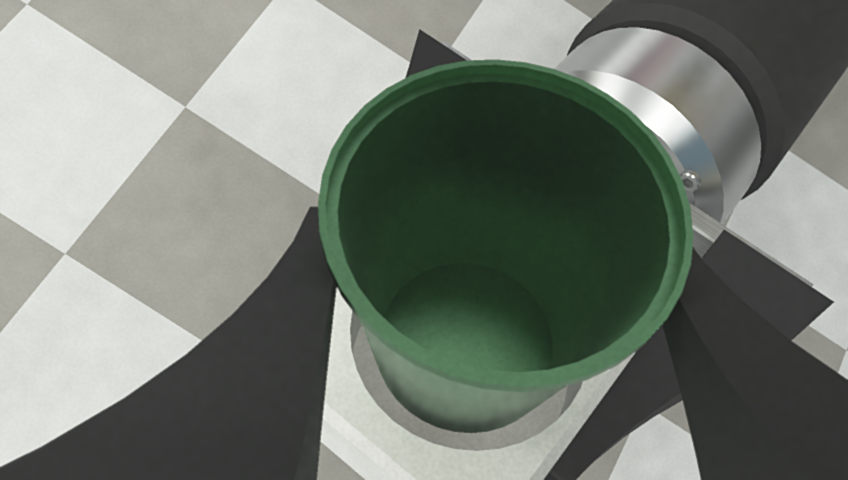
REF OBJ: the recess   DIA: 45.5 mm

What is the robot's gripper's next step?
It's lined up and straight, so guide it straight in.
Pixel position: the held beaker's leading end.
[466, 342]
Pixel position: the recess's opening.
[470, 330]
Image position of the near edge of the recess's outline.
[437, 444]
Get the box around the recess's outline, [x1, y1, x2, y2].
[350, 225, 589, 450]
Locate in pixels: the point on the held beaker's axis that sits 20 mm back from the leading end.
[479, 298]
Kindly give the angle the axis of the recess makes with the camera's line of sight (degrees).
23
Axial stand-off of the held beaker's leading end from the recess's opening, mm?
1.1 mm
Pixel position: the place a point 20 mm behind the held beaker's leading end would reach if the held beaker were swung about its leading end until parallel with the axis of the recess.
[479, 298]
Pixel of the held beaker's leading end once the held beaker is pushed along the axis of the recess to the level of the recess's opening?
[465, 344]
